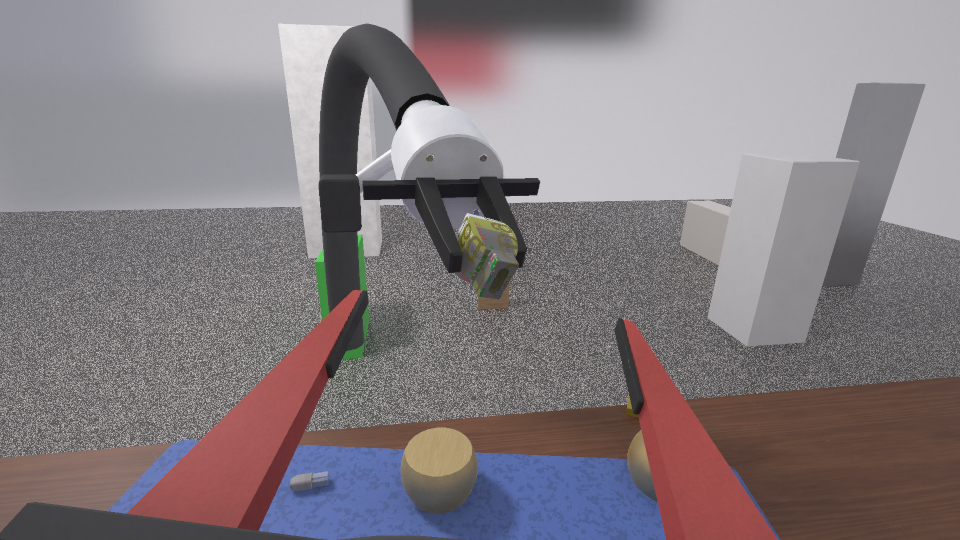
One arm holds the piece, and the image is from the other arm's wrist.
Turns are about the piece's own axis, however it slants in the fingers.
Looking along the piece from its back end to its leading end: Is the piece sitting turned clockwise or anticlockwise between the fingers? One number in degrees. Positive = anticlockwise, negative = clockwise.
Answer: 18
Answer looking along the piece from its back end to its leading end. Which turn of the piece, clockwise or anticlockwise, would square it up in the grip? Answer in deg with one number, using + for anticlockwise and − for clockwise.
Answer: -18
